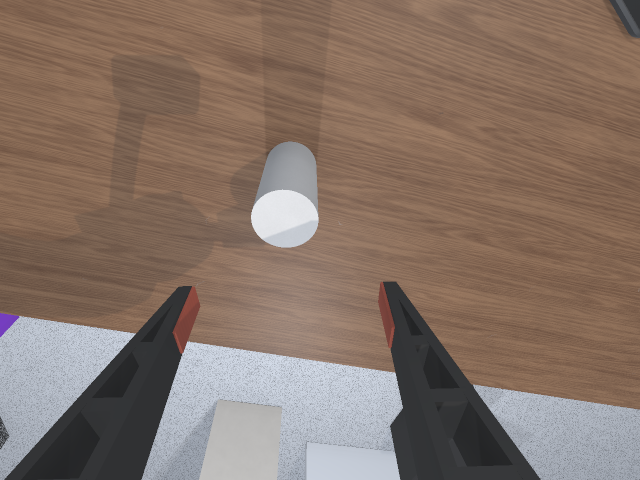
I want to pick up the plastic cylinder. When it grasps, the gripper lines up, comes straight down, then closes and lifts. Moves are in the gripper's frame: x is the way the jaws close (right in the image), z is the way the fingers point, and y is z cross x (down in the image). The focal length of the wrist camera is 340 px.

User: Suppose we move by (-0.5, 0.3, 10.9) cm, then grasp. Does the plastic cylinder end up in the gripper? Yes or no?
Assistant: Yes

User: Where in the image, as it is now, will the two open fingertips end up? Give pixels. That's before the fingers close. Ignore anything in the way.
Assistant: (236, 180) and (341, 178)

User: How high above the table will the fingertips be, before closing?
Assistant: 4.2 cm

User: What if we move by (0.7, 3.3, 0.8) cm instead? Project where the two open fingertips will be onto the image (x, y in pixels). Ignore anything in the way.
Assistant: (234, 338) and (385, 334)

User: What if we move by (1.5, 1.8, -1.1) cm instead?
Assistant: (239, 351) and (419, 347)

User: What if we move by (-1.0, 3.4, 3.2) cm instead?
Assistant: (210, 301) and (343, 298)

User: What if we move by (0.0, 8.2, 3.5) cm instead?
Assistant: (243, 357) and (356, 354)
